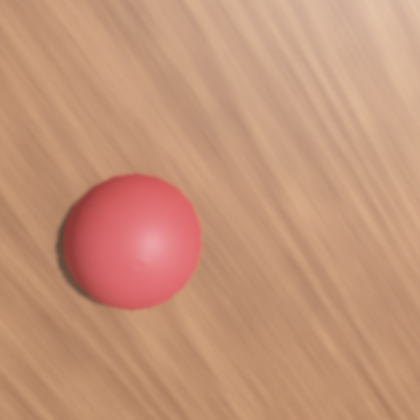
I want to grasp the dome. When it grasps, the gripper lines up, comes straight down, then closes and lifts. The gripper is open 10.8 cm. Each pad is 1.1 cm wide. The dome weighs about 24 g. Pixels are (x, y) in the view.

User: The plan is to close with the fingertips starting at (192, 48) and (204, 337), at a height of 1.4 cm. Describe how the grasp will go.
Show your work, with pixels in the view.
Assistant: Way in: clear.
The fingers overlap it by 0.5 cm from their tips.
They only catch its edge, so the first finger pushes it aside.
Answer: A finger catches its edge, and pushes it aside.
